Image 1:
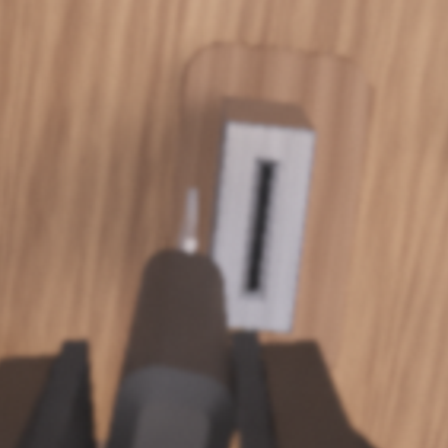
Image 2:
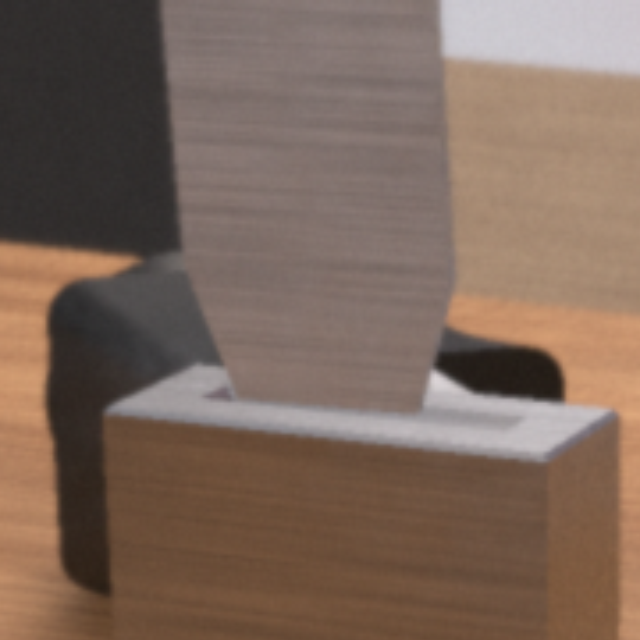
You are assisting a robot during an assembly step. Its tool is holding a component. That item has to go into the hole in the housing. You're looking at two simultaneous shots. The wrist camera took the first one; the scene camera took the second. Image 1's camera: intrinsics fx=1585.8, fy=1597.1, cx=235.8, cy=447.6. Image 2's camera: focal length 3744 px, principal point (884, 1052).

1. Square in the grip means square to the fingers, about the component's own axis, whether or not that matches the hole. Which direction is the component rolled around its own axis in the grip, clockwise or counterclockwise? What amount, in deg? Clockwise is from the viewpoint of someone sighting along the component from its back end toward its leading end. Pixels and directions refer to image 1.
15° clockwise

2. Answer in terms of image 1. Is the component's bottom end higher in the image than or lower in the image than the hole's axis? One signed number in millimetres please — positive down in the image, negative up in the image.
1

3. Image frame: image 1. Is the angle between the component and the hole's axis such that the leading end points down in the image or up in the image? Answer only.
down

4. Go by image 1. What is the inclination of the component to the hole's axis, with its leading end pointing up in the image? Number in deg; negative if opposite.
-3

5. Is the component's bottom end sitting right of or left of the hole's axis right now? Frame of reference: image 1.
left

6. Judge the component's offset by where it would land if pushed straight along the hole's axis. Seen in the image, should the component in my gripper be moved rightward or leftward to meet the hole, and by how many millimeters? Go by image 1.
Rightward, 12 mm

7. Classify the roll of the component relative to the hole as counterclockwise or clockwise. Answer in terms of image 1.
clockwise

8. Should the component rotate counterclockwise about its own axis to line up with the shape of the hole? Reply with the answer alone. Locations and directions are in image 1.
yes

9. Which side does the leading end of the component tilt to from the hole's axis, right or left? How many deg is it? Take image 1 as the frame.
0°
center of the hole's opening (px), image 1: (260, 230)
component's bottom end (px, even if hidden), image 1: (180, 244)
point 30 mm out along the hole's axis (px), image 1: (268, 272)
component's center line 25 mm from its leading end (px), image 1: (178, 271)
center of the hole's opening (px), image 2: (363, 407)
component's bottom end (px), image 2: (328, 405)
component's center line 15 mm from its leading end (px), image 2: (309, 153)
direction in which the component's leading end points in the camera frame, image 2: [0.01, 0.92, 0.39]
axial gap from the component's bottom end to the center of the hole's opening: 3 mm
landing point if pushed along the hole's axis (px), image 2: (329, 454)
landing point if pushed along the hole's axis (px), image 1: (181, 240)

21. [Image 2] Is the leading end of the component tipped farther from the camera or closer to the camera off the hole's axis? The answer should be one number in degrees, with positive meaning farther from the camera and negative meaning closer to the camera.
-1

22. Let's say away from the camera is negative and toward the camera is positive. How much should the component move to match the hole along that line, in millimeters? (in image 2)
-11 mm

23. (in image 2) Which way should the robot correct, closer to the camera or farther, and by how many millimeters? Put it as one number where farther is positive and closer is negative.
+11 mm
